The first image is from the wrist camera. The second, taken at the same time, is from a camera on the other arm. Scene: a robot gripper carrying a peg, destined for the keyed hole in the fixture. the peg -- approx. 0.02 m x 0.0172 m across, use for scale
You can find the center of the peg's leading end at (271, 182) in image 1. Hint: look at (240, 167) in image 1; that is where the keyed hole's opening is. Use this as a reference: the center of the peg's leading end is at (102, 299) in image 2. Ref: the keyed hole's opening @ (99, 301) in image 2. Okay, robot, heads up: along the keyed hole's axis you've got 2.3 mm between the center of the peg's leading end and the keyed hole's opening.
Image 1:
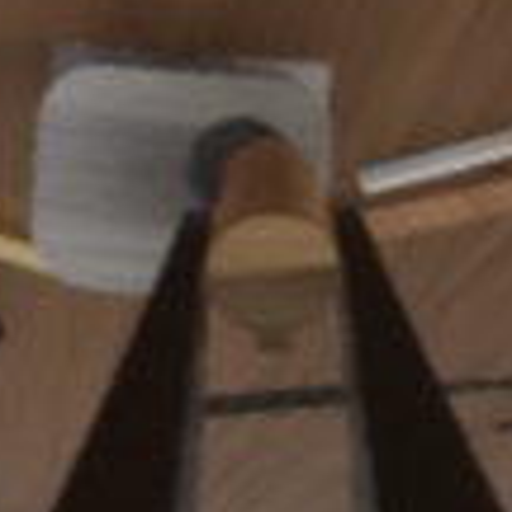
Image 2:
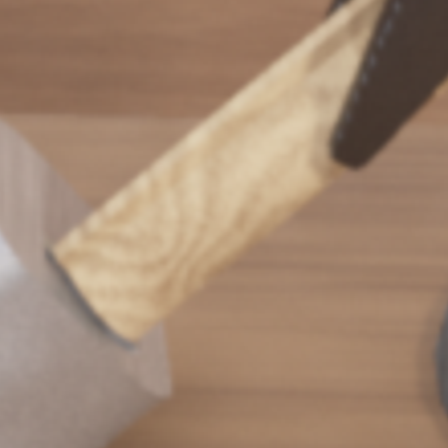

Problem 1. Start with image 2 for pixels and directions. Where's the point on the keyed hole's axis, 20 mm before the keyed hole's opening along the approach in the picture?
(192, 227)

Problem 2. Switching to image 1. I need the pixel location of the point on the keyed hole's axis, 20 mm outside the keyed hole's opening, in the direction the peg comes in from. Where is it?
(243, 188)

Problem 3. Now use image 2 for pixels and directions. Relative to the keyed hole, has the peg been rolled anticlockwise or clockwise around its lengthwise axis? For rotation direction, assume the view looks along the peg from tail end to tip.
anticlockwise

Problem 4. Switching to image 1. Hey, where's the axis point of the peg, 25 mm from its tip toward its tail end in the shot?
(272, 210)

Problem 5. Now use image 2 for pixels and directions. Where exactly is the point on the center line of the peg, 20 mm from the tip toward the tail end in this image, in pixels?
(197, 221)

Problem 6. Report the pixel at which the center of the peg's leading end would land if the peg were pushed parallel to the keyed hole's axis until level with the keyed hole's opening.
(91, 307)

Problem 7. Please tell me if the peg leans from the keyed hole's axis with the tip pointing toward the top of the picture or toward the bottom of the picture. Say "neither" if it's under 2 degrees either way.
neither

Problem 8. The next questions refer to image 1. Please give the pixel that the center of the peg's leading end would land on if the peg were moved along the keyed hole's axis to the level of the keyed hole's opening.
(271, 180)

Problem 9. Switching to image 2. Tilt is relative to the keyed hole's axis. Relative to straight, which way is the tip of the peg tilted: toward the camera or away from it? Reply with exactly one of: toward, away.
toward

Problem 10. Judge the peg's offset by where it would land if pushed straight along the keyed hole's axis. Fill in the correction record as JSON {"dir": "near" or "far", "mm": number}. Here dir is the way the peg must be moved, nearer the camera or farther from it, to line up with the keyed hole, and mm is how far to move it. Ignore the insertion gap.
{"dir": "far", "mm": 6.3}

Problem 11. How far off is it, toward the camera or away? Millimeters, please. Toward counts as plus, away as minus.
+6.3 mm
